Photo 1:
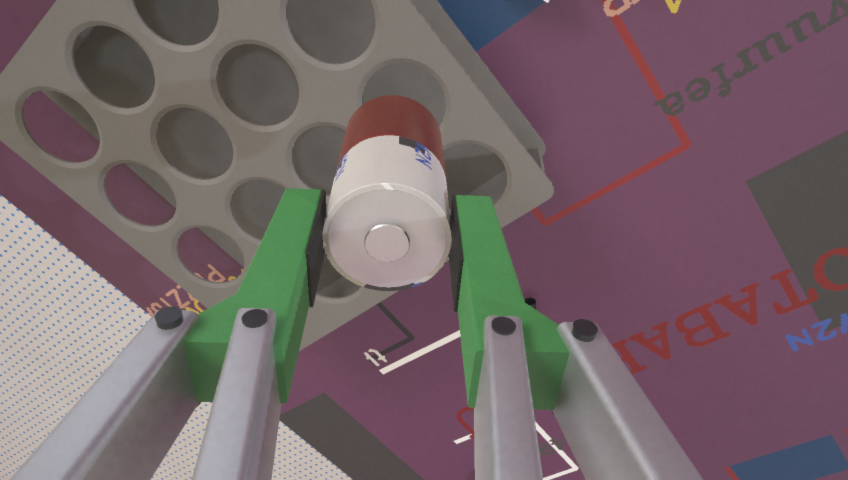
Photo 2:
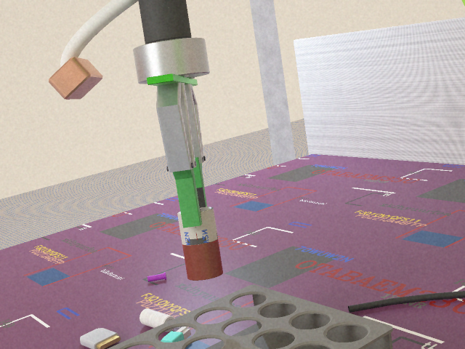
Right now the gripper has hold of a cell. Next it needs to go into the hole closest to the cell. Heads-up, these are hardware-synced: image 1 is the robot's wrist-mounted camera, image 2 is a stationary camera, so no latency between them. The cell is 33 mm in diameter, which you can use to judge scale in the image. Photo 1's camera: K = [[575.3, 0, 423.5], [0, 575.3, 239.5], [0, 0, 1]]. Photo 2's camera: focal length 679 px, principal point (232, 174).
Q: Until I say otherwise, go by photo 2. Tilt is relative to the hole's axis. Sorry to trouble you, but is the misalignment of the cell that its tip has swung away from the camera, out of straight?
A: No

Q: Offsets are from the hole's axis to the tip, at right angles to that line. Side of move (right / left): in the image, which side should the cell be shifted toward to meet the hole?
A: Right

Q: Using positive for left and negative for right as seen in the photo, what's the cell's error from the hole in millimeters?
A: +1.6 mm

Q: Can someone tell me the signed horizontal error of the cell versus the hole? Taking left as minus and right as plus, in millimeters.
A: -1.6 mm

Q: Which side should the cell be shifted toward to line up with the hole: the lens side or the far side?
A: the lens side

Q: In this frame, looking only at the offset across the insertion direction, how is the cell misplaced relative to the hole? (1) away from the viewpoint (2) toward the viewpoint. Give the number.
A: 1
